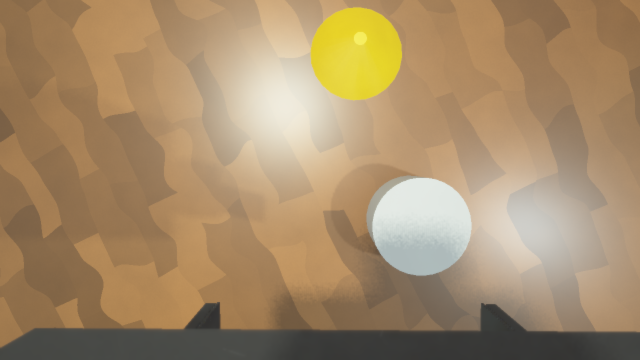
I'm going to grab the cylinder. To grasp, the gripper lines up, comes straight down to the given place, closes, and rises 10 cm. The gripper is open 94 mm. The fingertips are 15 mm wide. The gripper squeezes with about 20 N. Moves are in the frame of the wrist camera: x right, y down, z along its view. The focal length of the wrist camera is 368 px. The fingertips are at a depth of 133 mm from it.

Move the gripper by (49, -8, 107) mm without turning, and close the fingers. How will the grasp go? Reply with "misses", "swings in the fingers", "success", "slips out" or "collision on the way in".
success

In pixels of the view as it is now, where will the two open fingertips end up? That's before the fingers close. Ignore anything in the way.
(339, 247) and (483, 247)

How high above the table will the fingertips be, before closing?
18 mm
